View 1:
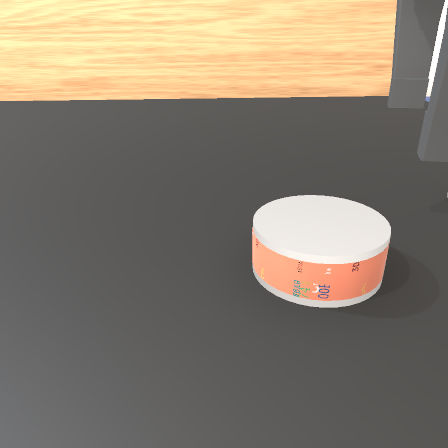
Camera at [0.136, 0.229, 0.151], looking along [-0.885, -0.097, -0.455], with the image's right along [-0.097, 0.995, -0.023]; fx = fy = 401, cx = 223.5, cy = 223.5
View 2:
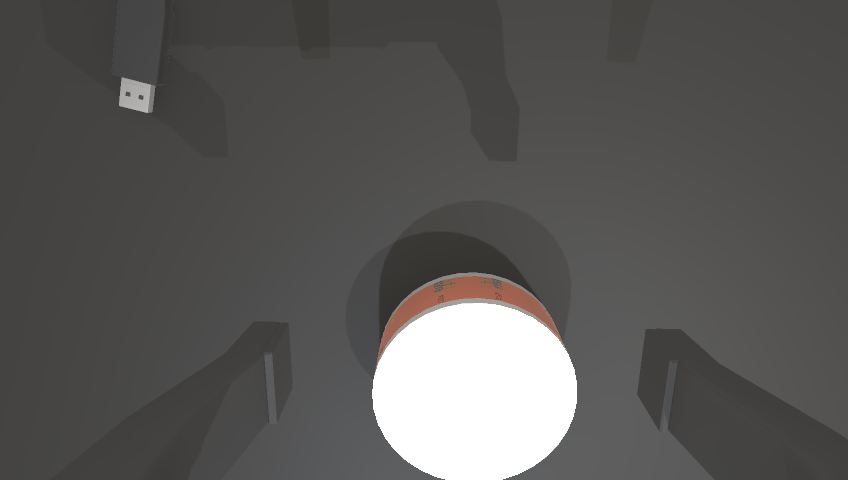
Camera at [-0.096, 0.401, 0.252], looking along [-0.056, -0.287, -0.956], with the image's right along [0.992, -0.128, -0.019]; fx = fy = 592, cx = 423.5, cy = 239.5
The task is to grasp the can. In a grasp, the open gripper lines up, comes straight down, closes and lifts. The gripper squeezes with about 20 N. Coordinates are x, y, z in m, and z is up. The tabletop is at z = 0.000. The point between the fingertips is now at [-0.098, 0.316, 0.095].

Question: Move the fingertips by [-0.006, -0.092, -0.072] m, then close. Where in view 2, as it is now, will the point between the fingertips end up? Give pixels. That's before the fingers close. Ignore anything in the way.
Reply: [466, 465]

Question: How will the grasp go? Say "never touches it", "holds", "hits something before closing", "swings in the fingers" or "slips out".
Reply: slips out
